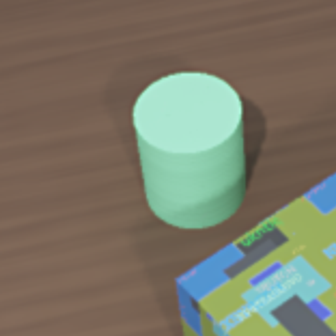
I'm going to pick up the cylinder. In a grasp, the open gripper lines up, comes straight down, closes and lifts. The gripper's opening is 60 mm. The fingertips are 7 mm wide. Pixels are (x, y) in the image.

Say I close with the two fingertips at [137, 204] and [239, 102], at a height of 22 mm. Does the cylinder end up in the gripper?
Yes
